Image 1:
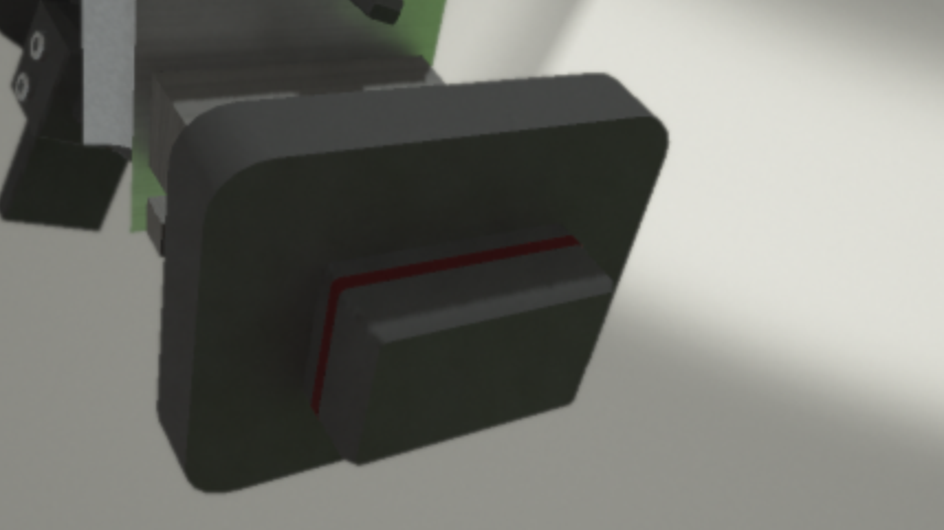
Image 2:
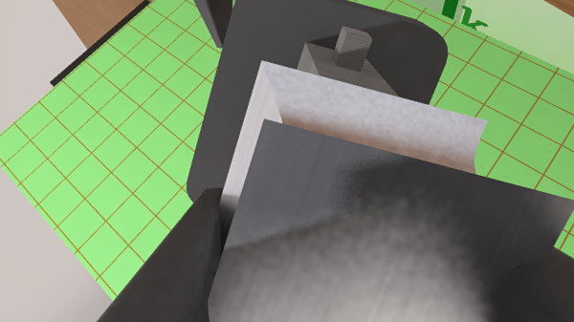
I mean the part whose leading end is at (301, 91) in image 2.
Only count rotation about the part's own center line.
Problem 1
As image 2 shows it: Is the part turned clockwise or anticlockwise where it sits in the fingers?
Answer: Clockwise
